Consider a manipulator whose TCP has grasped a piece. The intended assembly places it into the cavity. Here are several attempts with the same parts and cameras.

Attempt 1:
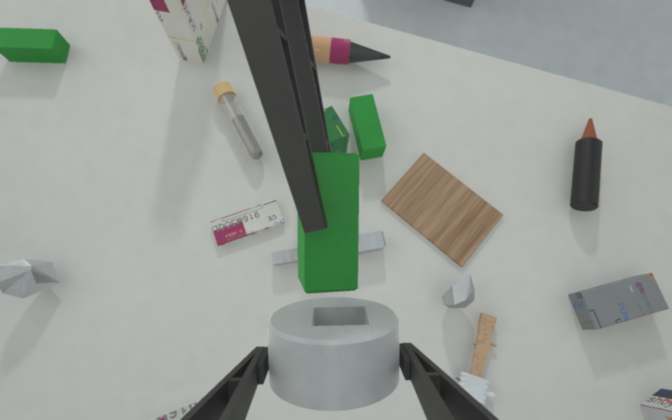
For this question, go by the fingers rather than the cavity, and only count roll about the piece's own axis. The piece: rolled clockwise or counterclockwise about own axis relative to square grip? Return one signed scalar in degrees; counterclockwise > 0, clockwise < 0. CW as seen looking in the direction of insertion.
23
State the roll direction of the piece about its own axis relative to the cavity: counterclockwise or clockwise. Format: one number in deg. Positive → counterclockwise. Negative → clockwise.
12
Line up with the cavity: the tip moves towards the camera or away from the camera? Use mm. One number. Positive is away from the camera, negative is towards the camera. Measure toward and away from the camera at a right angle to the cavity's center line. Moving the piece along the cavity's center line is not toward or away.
-2.3
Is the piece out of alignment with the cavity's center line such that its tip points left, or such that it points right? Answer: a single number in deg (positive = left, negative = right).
1
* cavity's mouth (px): (339, 315)
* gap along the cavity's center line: 9.8 mm

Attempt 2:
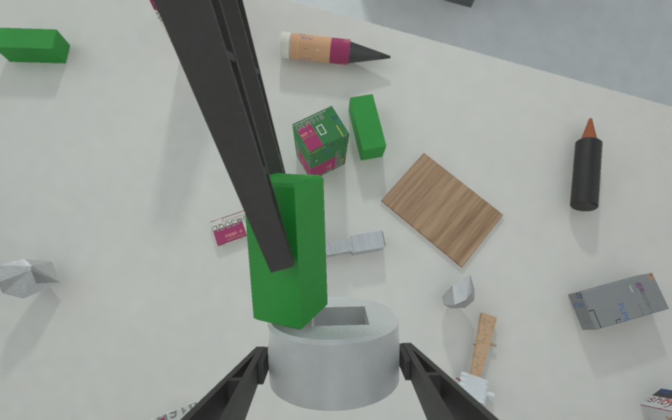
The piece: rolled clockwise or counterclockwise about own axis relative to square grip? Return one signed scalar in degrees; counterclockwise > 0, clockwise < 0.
-26
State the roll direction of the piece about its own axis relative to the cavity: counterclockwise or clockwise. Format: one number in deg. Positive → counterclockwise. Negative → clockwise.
-26
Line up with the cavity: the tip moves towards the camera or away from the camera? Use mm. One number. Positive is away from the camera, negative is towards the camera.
4.0
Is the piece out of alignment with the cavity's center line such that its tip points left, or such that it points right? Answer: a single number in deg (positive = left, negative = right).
-1
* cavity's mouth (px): (339, 315)
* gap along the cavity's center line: 2.6 mm

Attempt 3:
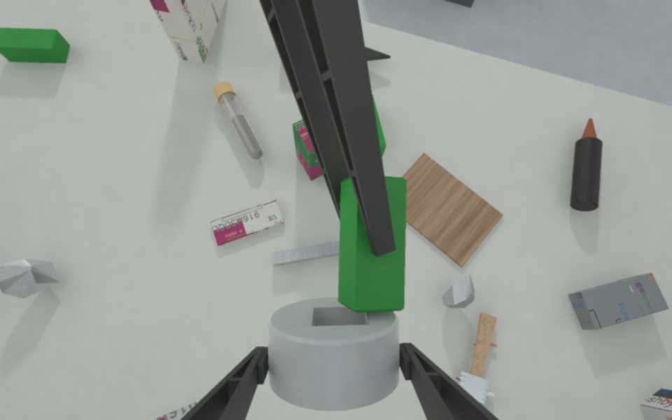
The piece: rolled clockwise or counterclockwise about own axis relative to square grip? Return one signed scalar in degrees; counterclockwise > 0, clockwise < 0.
-1
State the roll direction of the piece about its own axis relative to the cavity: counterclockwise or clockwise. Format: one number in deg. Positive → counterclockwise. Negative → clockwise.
17
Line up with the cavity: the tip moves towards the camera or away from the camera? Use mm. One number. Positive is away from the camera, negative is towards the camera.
-3.3
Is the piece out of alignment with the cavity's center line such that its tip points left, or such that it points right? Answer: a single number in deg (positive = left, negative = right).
2
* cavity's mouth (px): (339, 315)
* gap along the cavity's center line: 1.6 mm

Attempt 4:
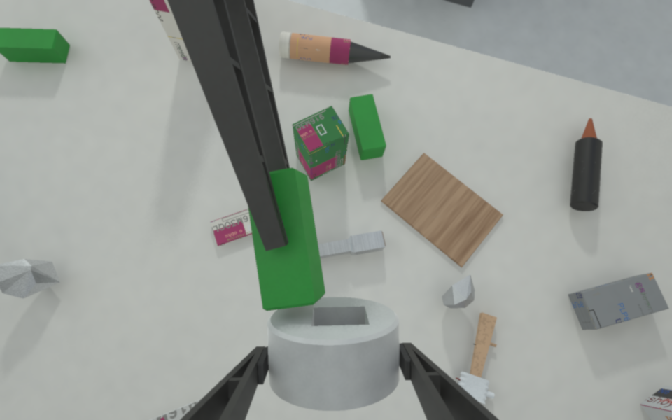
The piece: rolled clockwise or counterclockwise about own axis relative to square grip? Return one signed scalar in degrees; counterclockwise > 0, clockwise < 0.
-2
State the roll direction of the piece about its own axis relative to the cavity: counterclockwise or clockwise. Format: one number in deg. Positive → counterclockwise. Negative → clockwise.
-10
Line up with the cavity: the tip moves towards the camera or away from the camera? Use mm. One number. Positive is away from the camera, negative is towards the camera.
-1.9
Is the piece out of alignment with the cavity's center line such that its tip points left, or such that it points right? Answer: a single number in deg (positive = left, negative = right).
-7
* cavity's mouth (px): (339, 315)
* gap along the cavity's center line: 4.0 mm

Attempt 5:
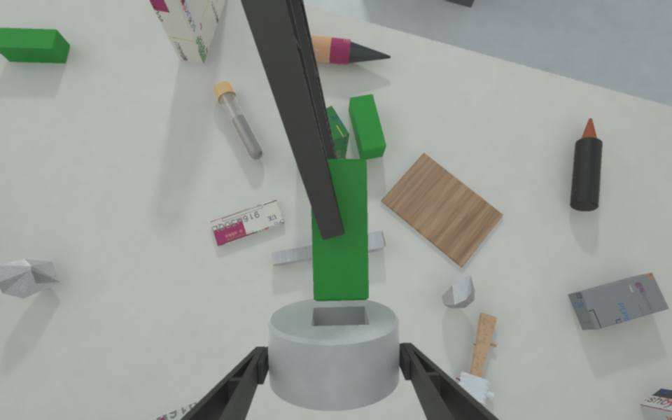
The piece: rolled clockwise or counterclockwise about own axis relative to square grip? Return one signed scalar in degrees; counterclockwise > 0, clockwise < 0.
7
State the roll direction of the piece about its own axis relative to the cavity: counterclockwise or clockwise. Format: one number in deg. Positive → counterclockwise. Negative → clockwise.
0
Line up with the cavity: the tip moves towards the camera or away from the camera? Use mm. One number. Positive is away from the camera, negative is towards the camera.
0.0
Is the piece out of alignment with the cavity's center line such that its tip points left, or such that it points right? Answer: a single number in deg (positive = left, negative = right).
0
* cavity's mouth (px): (339, 315)
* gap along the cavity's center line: 7.4 mm

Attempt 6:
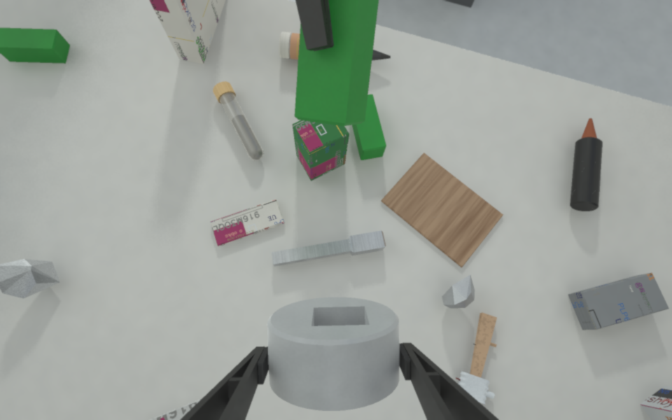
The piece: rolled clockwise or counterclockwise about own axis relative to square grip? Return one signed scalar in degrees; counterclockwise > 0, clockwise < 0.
0
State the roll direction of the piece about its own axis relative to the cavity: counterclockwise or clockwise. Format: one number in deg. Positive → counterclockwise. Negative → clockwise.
-24
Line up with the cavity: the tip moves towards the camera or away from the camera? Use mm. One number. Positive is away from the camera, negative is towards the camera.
-0.9
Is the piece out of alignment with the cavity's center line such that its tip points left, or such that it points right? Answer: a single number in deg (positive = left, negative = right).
7
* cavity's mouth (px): (339, 315)
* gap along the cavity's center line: 63.7 mm

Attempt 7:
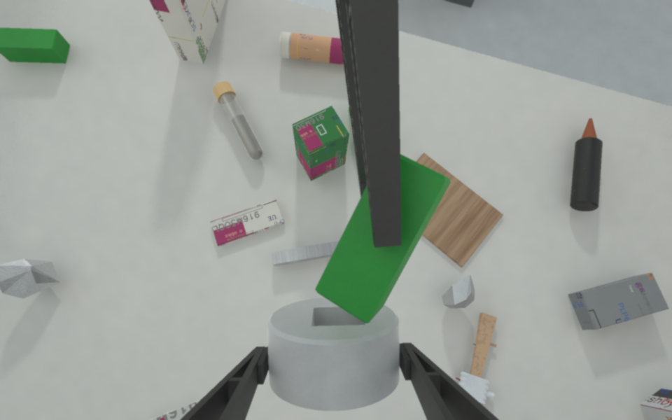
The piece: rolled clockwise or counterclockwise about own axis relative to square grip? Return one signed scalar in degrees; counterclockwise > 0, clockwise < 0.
-19
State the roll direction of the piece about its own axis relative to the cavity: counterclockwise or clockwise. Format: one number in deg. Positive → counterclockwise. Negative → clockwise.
-21
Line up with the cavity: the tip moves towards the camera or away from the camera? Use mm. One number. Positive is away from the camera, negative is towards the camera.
16.7
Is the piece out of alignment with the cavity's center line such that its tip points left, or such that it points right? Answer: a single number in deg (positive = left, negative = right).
27
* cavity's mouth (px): (339, 315)
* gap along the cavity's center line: 10.1 mm

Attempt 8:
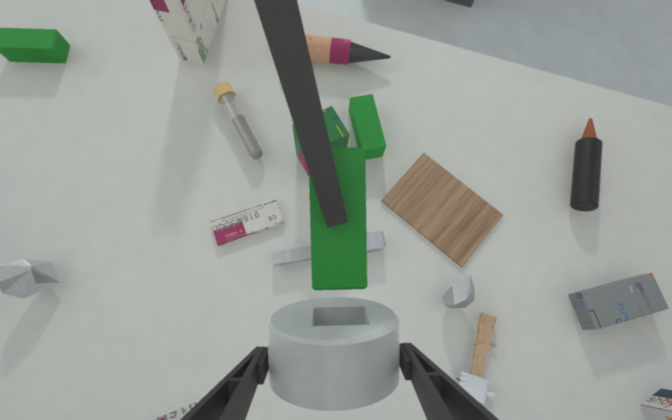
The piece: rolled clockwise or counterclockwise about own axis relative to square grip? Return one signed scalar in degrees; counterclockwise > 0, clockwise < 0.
0
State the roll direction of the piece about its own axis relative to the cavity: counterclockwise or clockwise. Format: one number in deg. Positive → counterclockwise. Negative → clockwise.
0
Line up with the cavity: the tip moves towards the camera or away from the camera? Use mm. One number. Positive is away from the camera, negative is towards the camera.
0.0
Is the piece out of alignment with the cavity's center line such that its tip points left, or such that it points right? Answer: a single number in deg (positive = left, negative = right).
0
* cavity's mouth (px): (339, 315)
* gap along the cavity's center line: 10.9 mm
